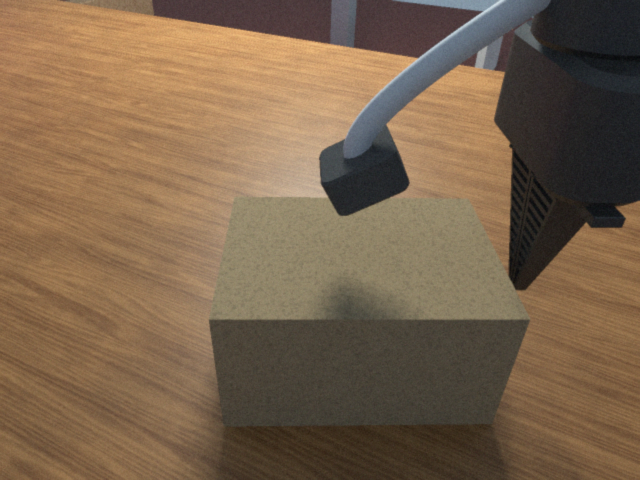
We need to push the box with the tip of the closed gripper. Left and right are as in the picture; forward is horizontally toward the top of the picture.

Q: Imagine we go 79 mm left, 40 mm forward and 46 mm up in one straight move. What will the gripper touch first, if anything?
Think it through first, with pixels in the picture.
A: Path of the gripper's tip: (516, 285) to (393, 188)
Height above the table: 60 mm to 107 mm
After 19 mm, a finger hits the box at (485, 232).
Answer: The box
